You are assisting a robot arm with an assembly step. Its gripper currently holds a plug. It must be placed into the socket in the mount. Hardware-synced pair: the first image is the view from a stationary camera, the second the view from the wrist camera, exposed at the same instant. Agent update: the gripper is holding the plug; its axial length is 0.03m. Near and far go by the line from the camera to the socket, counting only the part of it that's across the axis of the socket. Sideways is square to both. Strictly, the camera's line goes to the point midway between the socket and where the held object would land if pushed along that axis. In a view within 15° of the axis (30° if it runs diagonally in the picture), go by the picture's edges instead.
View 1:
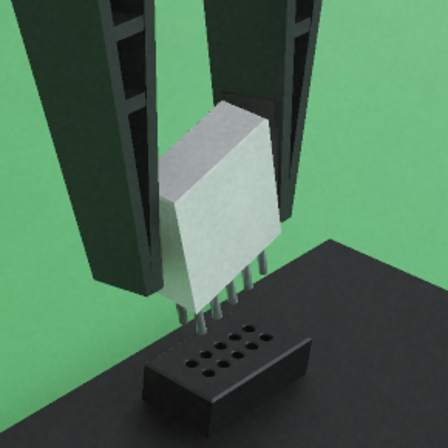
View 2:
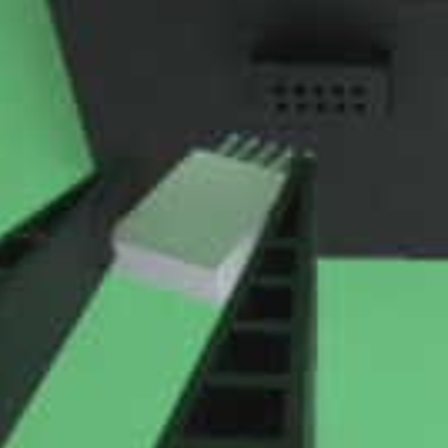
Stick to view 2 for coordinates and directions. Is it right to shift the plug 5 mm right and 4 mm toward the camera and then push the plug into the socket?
No. Swing the plug's back end 18 degrees right and 8 degrees toward the camera, pivoting on its tip. Then make that move, and guide it straight in.
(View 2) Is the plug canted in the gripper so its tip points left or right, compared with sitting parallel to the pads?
right
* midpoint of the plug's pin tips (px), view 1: (223, 296)
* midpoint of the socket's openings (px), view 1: (229, 349)
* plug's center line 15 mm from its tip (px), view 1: (211, 227)
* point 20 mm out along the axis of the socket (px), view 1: (242, 241)
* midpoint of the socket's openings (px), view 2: (319, 99)
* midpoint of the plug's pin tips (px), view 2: (273, 154)
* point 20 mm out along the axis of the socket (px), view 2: (299, 167)
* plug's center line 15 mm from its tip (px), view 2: (223, 209)
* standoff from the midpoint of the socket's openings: 14 mm
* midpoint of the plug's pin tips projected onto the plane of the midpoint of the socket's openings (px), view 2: (288, 108)
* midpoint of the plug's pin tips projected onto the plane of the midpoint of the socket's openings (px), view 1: (215, 370)
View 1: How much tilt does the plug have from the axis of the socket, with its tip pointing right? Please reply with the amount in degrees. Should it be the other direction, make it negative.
+11
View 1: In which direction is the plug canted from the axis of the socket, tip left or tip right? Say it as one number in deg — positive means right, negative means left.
+11
